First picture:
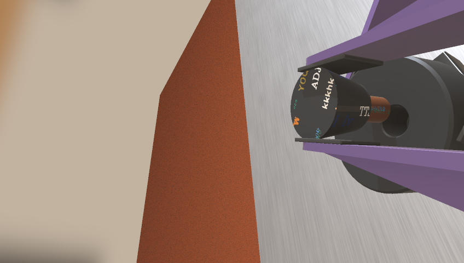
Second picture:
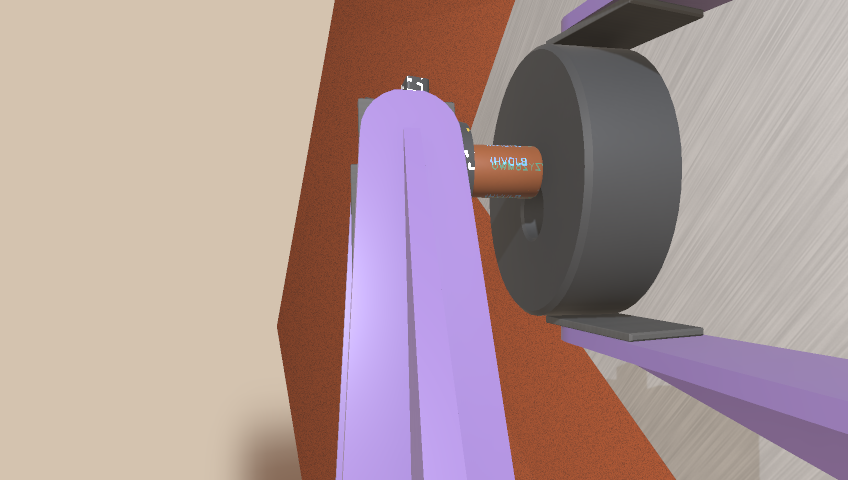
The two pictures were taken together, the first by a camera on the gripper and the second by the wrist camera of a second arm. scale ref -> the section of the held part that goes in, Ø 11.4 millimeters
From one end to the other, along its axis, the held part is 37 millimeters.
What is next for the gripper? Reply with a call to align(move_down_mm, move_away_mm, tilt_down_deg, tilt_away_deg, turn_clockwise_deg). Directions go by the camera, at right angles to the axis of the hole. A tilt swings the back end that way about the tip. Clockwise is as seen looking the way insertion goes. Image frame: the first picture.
align(4.2, -7.4, 0, 0, 0)
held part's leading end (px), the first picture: (379, 110)
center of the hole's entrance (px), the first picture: (394, 121)
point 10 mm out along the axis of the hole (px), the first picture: (376, 119)
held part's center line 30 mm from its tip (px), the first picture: (325, 105)
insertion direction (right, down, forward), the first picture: [0.92, 0.04, 0.39]
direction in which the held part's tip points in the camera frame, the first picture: [0.92, 0.04, 0.39]
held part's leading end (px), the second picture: (533, 172)
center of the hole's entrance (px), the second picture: (531, 210)
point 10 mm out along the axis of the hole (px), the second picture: (488, 209)
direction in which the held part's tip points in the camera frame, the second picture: [0.98, 0.00, 0.18]
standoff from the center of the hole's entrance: 0.6 mm
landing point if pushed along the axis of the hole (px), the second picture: (535, 172)
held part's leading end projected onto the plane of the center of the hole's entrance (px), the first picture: (380, 110)
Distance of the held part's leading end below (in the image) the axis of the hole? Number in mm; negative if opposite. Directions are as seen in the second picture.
-8.3
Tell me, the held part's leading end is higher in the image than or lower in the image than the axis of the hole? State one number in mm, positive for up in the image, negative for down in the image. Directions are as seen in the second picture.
8.3
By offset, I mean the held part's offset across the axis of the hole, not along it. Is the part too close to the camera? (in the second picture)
Yes.
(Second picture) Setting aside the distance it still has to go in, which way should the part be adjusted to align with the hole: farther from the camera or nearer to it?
Farther
